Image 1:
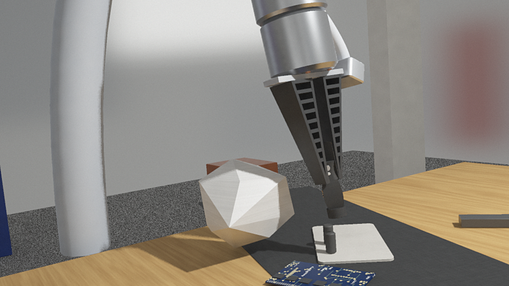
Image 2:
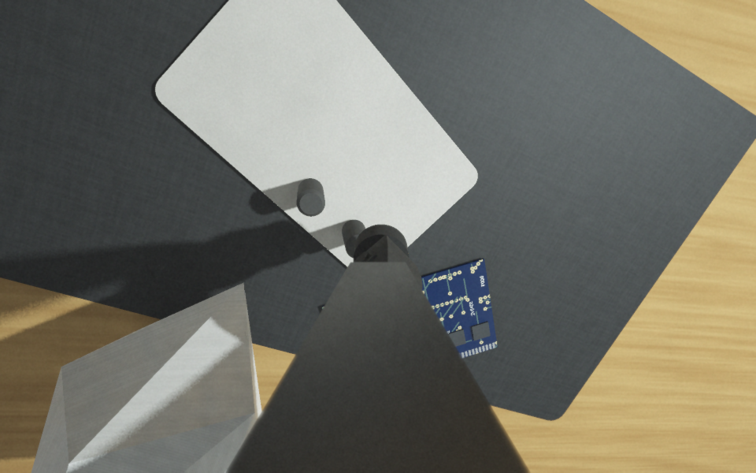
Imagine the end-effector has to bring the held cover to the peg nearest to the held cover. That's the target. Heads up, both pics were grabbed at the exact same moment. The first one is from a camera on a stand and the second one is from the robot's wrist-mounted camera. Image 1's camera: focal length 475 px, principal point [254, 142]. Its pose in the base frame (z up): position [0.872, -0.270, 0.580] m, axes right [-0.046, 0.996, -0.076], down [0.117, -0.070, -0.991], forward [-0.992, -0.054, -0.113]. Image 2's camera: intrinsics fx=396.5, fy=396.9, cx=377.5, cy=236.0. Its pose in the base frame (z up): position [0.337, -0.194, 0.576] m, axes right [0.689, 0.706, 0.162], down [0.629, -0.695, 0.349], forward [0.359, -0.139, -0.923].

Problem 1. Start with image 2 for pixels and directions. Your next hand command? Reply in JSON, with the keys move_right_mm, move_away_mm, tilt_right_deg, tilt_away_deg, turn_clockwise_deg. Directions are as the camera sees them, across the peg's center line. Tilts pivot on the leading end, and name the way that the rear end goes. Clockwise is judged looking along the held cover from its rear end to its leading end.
{"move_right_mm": -7.9, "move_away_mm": 3.8, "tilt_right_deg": 10, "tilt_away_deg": 0, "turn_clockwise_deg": 0}
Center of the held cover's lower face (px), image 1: [337, 216]
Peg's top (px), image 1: [330, 232]
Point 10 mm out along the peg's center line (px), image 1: [329, 222]
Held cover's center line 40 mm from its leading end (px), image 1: [329, 178]
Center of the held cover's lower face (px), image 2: [381, 248]
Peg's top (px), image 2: [359, 248]
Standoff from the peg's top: 16.5 mm
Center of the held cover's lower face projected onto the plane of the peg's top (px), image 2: [374, 233]
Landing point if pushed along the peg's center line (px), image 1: [338, 231]
